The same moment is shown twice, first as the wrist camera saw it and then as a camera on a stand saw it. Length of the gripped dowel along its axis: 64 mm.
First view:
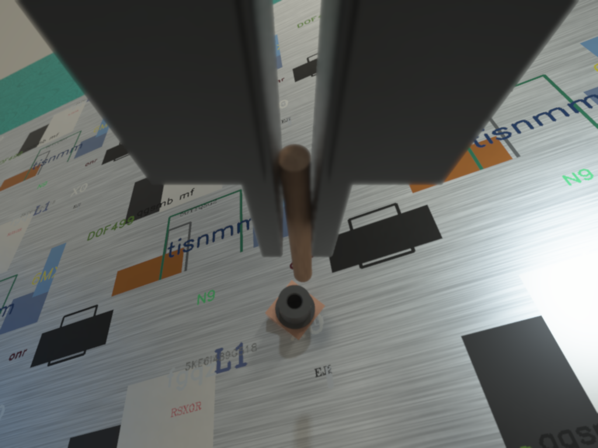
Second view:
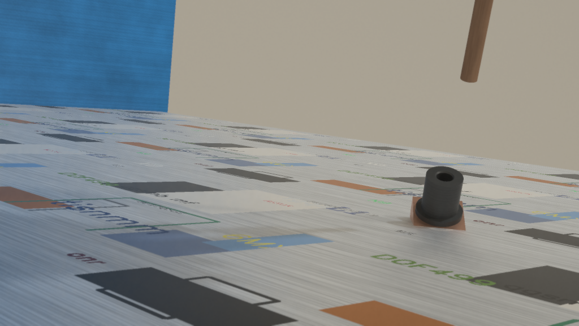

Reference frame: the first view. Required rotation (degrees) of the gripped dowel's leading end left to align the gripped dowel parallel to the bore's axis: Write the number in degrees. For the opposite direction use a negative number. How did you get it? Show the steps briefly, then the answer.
Leading end at x=302, y=273
50 mm back along its center line: x=297, y=196
If it were straight, that would be at x=302, y=207
The difference has a component of 5.3 px left
At about 4.74 px/mm, that's 5.3 / 4.74 = 1.1 mm
Its back end leans asin(1.1 / 50) = 1° that way, so its leading end points right
Final answer: 1
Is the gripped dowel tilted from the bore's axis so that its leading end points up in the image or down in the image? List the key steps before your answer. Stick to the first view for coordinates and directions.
Leading end at x=302, y=273
50 mm back along its center line: x=297, y=196
If it were straight, that would be at x=302, y=207
The difference has a component of 11.0 px up in the image
At about 4.27 px/mm, that's 11.0 / 4.27 = 2.6 mm
Its back end leans asin(2.6 / 50) = 3° that way, so its leading end points down in the image
Final answer: down
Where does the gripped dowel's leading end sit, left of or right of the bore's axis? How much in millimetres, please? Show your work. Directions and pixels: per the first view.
Leading end at x=302, y=273, bore at x=294, y=301
Gap along the axis ≈ 42.5 mm
Pushed straight in, it lands at x=303, y=301
Its miss has a component of 8.6 px right
Scale that way ≈ 2.39 px/mm
Offset = 8.6 / 2.39 = 3.6 mm
Final answer: 3.6 mm right
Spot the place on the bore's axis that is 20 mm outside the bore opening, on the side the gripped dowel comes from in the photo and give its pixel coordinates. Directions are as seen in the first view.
x=293, y=289
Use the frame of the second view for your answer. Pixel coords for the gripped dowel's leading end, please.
x=468, y=79
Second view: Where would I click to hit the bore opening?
x=444, y=176
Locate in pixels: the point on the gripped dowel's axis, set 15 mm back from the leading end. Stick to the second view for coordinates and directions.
x=476, y=38
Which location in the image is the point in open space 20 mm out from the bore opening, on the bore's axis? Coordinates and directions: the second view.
x=452, y=130
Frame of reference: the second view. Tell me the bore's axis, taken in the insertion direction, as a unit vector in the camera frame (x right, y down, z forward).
[-0.05, 0.84, 0.53]
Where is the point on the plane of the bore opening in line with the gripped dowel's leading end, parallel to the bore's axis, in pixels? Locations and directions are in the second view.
x=450, y=180
